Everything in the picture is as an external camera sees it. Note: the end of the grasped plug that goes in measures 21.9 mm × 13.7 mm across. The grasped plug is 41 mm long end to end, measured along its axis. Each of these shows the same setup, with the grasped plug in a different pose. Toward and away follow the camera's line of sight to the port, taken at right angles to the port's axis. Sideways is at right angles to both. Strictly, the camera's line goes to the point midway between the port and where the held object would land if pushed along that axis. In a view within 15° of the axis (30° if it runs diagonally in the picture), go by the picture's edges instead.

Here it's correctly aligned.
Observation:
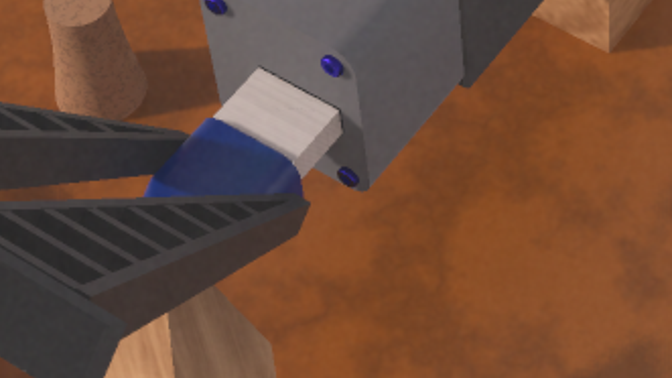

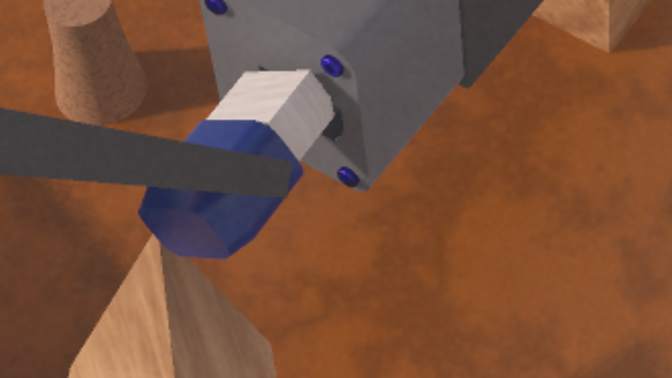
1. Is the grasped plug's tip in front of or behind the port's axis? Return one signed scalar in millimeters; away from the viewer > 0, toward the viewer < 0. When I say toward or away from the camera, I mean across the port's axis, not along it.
-6
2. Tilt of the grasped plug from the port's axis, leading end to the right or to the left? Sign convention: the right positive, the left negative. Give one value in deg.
-3
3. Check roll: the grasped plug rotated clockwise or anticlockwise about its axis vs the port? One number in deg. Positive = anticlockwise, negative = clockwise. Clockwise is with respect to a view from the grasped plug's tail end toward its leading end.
33
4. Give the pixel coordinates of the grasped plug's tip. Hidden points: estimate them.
(294, 92)
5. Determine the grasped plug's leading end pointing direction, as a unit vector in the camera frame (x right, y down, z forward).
[0.48, -0.66, 0.58]
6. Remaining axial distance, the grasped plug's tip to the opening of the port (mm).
2 mm

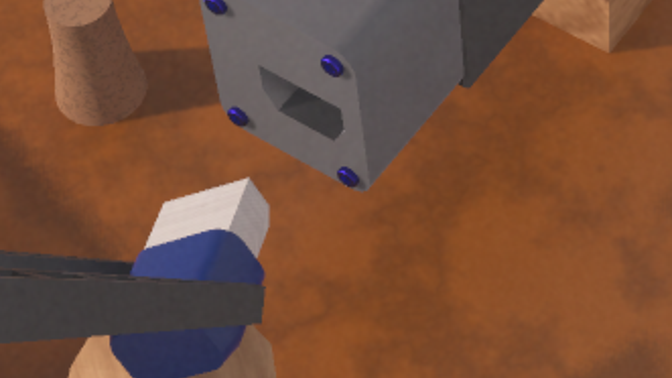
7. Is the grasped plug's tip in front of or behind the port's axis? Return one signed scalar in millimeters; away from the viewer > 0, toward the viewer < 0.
4
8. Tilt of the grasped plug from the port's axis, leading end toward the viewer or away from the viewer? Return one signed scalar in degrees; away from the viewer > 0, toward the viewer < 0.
23
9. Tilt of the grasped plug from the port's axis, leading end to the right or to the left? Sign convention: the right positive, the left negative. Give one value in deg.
-14
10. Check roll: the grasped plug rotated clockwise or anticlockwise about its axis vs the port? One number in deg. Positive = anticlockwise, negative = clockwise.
31
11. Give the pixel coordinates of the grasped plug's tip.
(223, 211)
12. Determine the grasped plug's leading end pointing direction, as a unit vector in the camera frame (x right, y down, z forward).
[0.14, -0.59, 0.80]
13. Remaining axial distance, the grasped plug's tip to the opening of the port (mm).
29 mm
